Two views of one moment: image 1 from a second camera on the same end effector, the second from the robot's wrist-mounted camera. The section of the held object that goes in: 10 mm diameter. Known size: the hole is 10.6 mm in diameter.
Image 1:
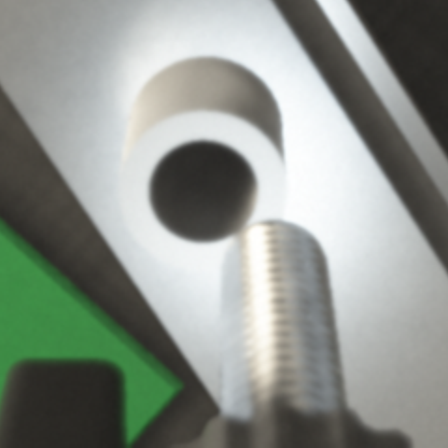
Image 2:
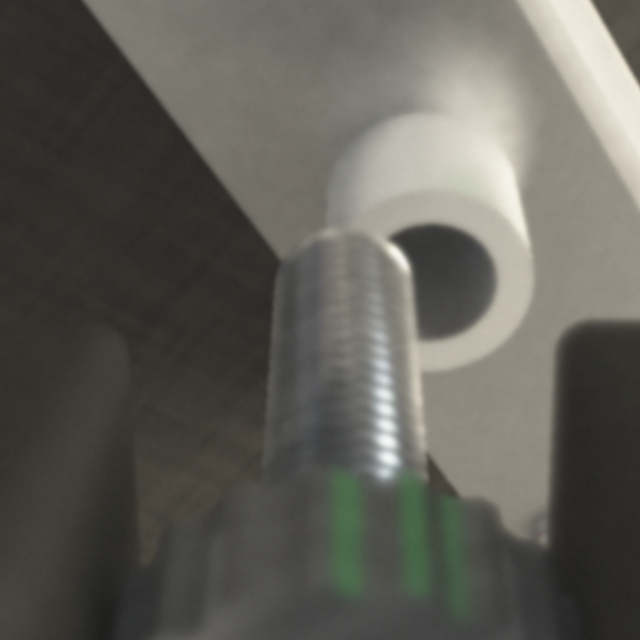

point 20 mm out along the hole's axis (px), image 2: (445, 433)
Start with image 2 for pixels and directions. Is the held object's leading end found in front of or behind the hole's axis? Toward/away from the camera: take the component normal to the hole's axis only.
in front
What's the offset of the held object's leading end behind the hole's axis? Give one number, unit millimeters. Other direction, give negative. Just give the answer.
-4.2
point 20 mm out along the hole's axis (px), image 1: (199, 305)
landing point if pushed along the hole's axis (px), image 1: (272, 230)
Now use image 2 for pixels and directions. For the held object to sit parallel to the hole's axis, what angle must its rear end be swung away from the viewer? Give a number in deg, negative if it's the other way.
0
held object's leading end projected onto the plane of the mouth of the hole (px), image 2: (344, 240)
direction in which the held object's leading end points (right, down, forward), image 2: [-0.01, -0.56, 0.83]
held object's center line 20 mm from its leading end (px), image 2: (344, 447)
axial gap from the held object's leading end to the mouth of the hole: 6.8 mm
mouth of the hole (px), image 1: (203, 191)
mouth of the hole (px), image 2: (429, 283)
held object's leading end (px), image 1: (274, 267)
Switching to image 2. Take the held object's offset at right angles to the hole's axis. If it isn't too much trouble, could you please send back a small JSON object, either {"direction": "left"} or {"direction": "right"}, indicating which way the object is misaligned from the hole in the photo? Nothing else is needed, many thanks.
{"direction": "left"}
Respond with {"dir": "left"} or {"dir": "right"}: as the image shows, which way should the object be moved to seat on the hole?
{"dir": "right"}
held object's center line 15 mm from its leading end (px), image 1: (280, 363)
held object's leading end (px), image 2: (344, 285)
